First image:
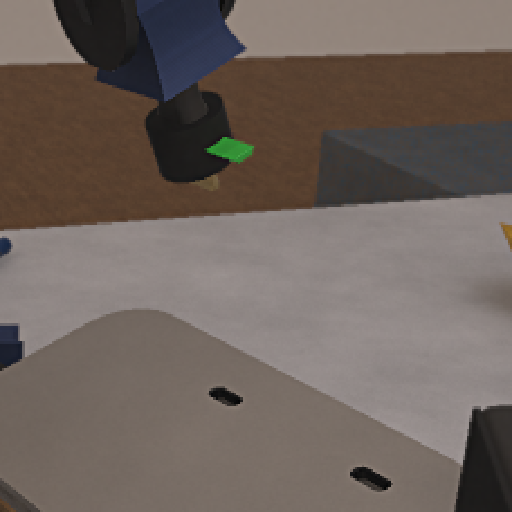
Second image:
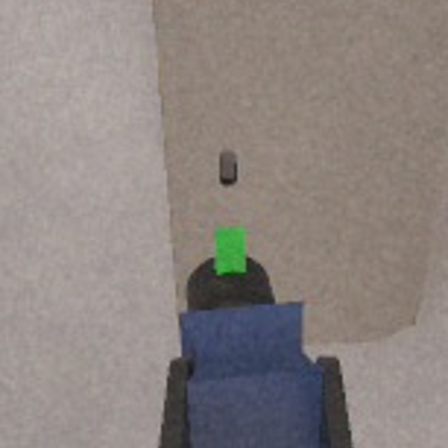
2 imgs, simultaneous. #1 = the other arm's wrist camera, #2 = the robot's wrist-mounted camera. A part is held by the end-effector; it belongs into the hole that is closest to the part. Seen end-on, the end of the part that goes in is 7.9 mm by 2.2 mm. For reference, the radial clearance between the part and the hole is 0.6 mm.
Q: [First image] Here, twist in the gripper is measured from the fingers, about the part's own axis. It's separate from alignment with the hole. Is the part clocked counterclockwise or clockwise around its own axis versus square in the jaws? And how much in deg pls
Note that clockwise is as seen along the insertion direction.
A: 0°
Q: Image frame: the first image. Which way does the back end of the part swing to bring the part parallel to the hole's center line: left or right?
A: right
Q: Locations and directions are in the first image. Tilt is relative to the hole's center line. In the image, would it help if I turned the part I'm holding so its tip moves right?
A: No
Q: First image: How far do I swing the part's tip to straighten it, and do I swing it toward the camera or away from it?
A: 3°, toward the camera
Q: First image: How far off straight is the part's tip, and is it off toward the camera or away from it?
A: 3°, away from the camera
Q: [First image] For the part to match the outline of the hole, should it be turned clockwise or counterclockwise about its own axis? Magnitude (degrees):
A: 0°
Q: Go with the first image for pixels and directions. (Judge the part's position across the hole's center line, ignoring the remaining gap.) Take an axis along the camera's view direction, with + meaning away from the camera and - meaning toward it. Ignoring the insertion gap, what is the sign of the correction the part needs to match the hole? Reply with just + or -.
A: +
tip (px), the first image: [205, 184]
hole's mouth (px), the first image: [225, 396]
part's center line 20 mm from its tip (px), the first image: [176, 90]
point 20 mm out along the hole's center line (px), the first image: [209, 321]
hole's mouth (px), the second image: [228, 168]
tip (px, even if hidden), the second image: [224, 273]
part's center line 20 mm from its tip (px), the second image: [238, 342]
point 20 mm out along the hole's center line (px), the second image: [228, 211]
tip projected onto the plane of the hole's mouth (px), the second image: [224, 142]
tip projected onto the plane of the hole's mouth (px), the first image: [247, 406]
